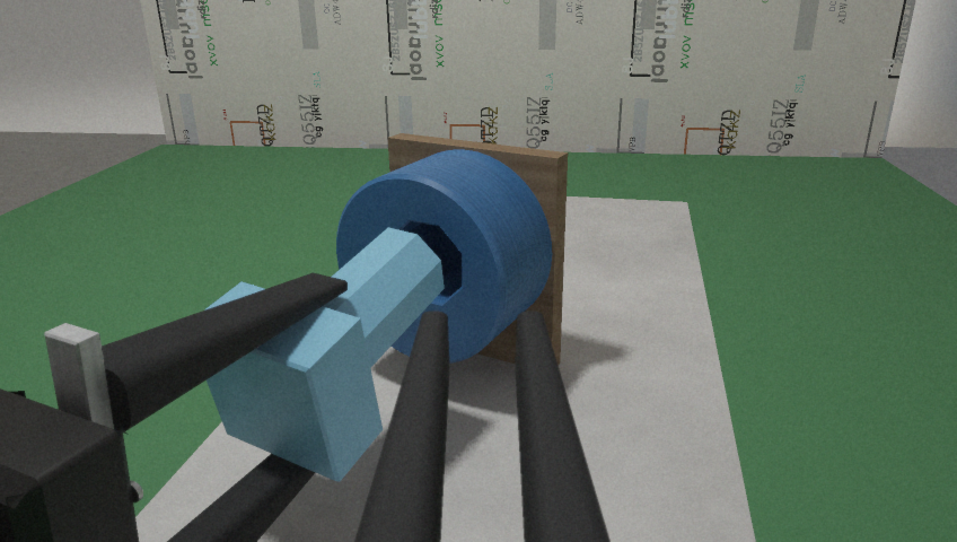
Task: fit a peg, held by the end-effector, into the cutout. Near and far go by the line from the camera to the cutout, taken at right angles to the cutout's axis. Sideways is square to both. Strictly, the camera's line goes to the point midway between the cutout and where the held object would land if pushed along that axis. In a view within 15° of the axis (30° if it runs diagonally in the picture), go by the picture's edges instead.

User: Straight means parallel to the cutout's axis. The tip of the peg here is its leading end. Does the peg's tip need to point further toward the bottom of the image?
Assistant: Yes
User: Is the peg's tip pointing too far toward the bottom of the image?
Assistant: No
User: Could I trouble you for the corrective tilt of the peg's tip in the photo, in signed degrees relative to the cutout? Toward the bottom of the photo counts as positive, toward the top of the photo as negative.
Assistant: +10°
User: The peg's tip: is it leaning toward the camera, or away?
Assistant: toward
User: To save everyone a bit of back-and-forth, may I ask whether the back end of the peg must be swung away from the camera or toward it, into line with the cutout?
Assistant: Toward
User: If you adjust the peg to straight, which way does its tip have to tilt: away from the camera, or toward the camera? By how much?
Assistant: Away from the camera, 7 degrees
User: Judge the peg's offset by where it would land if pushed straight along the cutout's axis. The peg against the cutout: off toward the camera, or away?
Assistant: toward the camera
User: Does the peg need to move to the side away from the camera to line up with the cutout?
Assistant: Yes
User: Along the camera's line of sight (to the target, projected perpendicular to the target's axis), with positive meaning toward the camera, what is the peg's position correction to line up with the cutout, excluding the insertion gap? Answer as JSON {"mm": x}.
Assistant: {"mm": -4}
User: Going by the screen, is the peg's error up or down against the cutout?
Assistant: The error is up on the screen.
